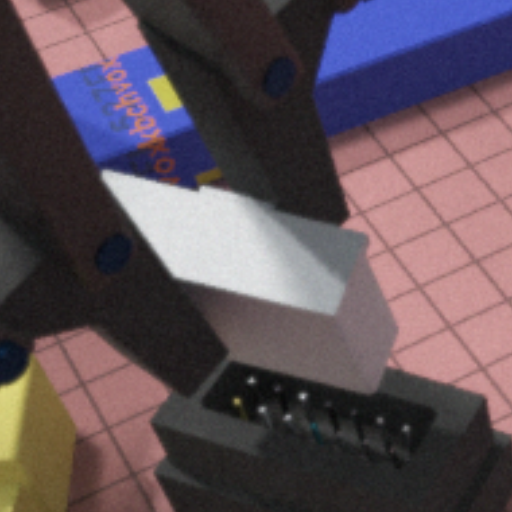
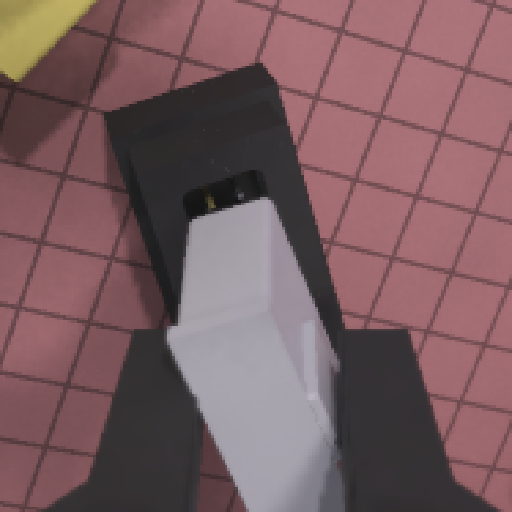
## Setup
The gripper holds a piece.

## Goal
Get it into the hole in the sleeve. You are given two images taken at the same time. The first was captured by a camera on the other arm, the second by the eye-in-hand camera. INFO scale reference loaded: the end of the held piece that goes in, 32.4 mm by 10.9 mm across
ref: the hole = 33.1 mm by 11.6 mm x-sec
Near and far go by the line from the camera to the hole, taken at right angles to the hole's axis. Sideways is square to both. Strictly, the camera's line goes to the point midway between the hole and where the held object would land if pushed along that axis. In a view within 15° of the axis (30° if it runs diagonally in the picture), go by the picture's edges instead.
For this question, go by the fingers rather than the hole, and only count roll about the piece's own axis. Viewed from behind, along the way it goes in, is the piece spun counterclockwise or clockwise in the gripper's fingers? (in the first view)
counterclockwise
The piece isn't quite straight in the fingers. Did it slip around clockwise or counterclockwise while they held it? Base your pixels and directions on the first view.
It slipped around counterclockwise, 19 degrees.
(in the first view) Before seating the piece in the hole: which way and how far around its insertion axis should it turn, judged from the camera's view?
clockwise 5°
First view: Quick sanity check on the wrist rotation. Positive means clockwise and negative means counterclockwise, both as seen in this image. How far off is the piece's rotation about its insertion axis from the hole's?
-5°
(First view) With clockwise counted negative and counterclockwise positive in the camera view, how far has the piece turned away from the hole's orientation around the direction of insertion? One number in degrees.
+5°
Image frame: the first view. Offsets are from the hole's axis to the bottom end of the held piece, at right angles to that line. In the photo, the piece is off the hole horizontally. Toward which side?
The left side
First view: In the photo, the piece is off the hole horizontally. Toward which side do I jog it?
The right side
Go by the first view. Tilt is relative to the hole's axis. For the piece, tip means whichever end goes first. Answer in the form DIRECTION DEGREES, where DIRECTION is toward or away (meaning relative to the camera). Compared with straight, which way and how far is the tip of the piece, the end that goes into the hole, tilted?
away 14
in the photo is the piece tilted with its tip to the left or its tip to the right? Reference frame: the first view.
right
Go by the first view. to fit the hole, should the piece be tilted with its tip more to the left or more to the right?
left
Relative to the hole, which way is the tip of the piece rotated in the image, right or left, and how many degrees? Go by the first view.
Right, 7 degrees
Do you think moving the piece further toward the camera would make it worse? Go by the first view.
No
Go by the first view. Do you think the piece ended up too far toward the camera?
No
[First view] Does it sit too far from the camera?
Yes.
